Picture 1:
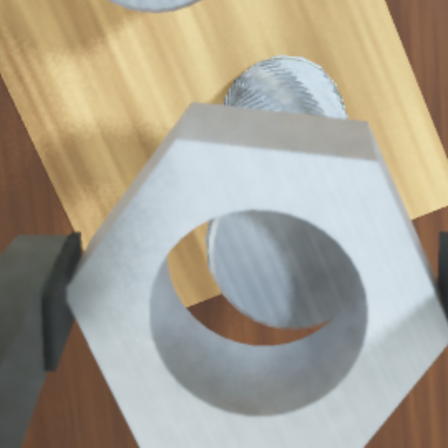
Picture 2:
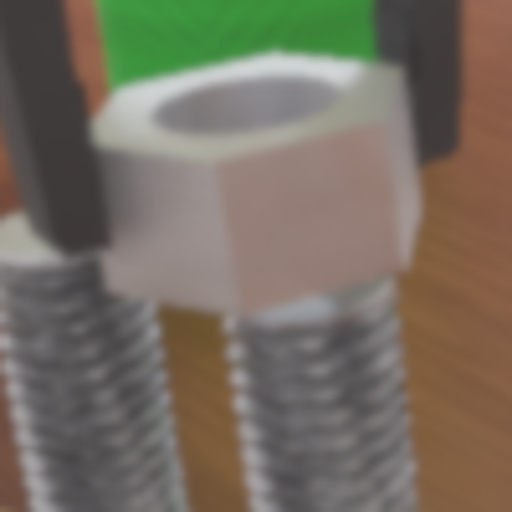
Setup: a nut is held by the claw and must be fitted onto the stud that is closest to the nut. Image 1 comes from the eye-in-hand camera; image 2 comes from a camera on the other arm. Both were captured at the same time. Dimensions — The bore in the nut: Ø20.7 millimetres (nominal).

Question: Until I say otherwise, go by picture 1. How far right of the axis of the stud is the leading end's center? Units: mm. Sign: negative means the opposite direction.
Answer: -3
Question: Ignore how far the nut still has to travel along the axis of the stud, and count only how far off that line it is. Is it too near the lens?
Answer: Yes
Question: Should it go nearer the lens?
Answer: No
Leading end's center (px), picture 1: (263, 255)
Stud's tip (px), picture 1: (294, 251)
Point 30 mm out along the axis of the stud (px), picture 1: (303, 368)
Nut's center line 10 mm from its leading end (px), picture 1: (260, 288)
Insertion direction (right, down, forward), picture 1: [0.00, -0.22, 0.97]
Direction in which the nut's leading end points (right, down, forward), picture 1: [0.03, -0.20, 0.98]
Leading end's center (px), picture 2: (270, 251)
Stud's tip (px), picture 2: (307, 283)
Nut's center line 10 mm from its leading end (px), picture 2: (256, 165)
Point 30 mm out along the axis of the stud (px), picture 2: (276, 21)
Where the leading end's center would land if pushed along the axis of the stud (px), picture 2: (275, 288)
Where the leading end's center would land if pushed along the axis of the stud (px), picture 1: (263, 241)
